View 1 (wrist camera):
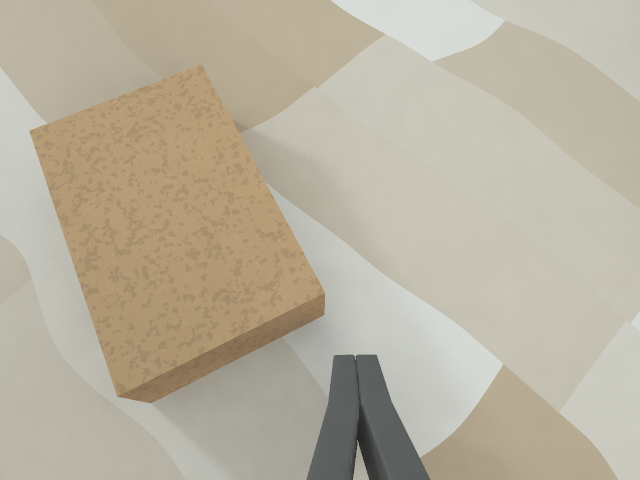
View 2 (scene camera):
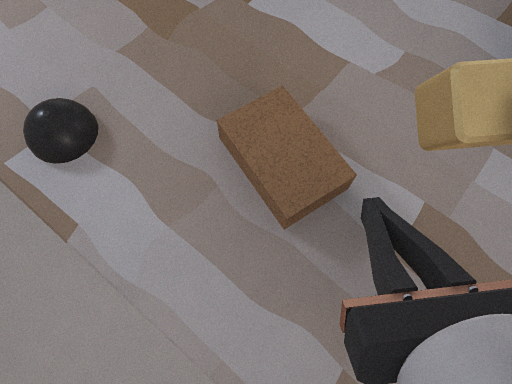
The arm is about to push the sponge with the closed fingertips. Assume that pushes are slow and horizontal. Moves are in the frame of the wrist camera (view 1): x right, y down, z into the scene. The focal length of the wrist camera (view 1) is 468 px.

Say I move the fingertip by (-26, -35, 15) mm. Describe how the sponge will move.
It slides, and turns counterclockwise by about 10° (seen from above).
